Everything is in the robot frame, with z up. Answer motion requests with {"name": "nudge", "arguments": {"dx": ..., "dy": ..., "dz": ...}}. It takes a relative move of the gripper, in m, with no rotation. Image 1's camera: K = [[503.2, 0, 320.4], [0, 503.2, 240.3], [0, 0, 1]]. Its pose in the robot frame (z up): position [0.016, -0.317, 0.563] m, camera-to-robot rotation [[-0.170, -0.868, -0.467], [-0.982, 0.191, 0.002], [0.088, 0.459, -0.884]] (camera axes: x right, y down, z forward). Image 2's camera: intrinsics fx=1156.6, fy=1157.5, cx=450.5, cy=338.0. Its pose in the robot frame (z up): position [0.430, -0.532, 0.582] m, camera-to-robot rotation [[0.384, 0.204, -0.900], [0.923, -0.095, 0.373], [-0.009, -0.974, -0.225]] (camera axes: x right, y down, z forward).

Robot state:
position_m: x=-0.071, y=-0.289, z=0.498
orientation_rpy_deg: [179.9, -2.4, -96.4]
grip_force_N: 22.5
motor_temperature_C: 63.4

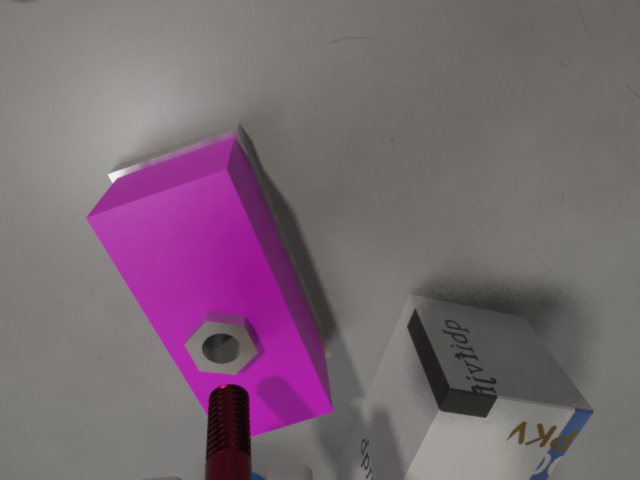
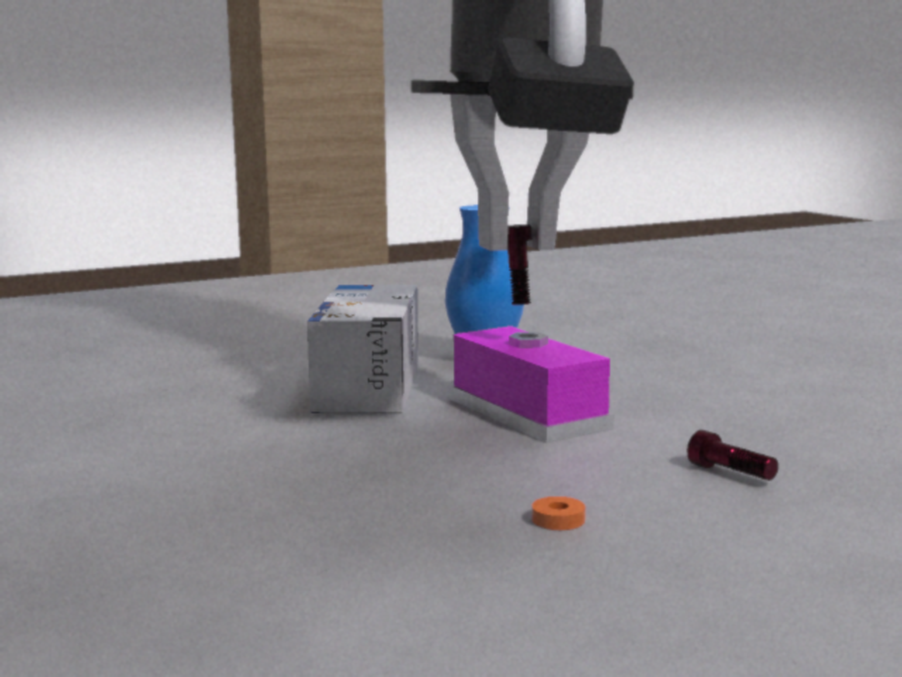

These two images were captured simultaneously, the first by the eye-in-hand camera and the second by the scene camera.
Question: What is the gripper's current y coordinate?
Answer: -0.289 m

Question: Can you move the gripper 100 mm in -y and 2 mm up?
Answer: {"name": "nudge", "arguments": {"dx": 0.000, "dy": -0.100, "dz": 0.002}}

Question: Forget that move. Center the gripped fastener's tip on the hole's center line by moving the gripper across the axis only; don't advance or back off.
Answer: {"name": "nudge", "arguments": {"dx": 0.003, "dy": 0.003, "dz": 0.000}}
